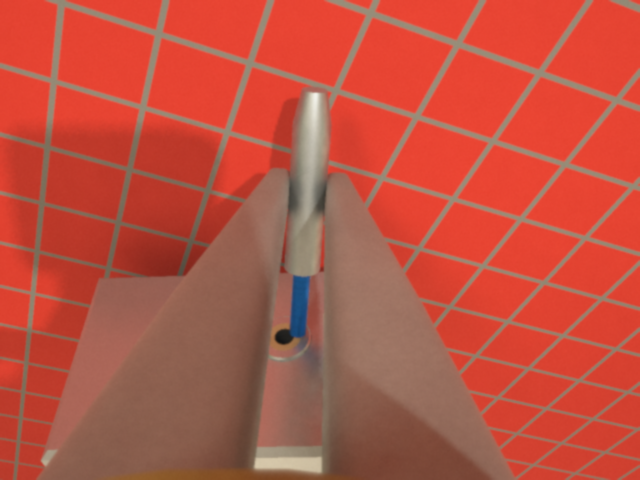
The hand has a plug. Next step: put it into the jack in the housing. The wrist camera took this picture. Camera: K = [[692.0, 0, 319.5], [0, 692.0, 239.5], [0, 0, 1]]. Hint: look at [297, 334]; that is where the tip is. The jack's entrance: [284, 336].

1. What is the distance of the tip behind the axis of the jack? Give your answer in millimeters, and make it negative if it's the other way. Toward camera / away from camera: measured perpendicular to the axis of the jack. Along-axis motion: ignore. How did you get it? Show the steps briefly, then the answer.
Tip at [297, 334], jack at [284, 336]
Gap along the axis ≈ 0.7 mm
Pushed straight in, it lands at [297, 336]
Its miss has a component of 1.9 px toward the viewer
Scale that way ≈ 3.41 px/mm
Offset = 1.9 / 3.41 = 0.6 mm
Final answer: -0.6
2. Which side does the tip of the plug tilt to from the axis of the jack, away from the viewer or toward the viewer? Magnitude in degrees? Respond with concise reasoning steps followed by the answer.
If it were straight, the plug would be seen about 37° from end-on
It's seen about 56° from end-on
Its back end leans 56 - 37 = 19° away from the viewer, so its tip points toward the viewer
Final answer: toward, 19°
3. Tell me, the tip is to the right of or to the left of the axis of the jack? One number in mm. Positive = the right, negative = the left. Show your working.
Tip at [297, 334], jack at [284, 336]
Gap along the axis ≈ 0.7 mm
Pushed straight in, it lands at [297, 336]
Its miss has a component of 13.3 px to the right
Scale that way ≈ 4.22 px/mm
Offset = 13.3 / 4.22 = 3.2 mm
Final answer: 3.2
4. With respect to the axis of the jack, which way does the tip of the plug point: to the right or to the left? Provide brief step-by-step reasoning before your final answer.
Tip at [297, 334]
50 mm back along its center line: [311, 130]
If it were straight, that would be at [272, 173]
The difference has a component of 48.6 px to the right
At about 5.13 px/mm, that's 48.6 / 5.13 = 9.5 mm
Its back end leans asin(9.5 / 50) = 11° that way, so its tip points to the left
Final answer: left
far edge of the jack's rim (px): [283, 328]
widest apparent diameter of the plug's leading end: 12 px
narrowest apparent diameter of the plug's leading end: 7 px
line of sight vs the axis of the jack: 37°
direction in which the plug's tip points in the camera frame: [-0.07, 0.90, 0.43]
